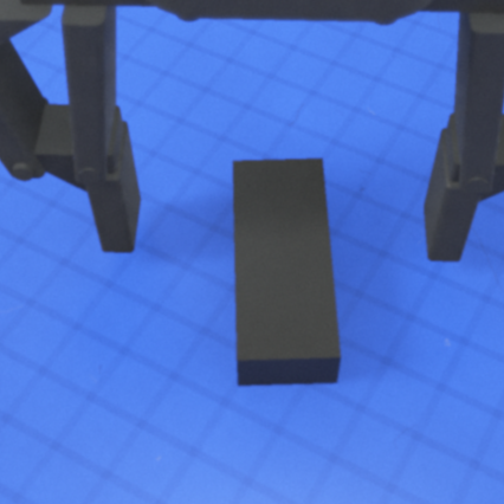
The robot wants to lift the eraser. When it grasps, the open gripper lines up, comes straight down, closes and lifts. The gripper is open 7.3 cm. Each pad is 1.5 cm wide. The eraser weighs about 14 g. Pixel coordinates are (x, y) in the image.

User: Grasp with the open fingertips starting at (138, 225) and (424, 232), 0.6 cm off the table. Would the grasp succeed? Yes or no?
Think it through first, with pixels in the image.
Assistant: Way in: clear.
The fingers overlap it by 0.7 cm from their tips.
Width at the pads: 2.4 cm
Once gripped, the pads press on it head-on.
Weight: about 14 g
Center of mass: (282, 266), 1.2 cm horizontally from the middle of where it's gripped
The pads can hold that.
Answer: Yes
